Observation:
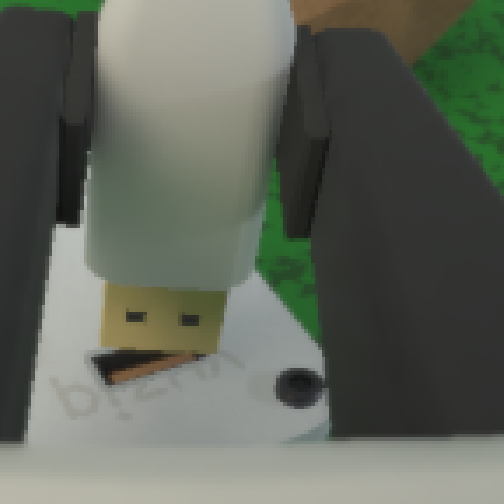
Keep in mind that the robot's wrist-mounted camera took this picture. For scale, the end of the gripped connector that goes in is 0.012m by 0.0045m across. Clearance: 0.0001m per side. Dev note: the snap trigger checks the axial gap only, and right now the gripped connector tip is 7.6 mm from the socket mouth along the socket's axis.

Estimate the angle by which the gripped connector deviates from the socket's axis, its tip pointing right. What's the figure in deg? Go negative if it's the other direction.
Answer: 0
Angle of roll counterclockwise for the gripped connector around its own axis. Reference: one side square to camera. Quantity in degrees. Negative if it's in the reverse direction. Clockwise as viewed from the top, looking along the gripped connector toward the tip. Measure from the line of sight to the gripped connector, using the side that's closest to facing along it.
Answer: 4
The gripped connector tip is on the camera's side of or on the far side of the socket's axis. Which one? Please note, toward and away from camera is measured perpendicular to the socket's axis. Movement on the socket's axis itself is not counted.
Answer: Camera's side
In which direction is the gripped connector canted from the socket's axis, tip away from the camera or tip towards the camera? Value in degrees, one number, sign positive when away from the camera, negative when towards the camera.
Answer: 0
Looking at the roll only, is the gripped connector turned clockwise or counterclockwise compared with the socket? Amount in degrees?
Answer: 27° clockwise
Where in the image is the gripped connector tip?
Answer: (158, 336)
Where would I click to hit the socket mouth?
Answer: (150, 357)
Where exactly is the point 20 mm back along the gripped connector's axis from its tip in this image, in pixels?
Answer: (175, 205)
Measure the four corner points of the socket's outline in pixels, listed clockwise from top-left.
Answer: (90, 357), (190, 328), (210, 356), (107, 387)
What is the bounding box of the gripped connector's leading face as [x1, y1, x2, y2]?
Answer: [98, 316, 217, 354]
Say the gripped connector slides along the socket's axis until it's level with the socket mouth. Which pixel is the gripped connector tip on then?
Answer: (153, 377)
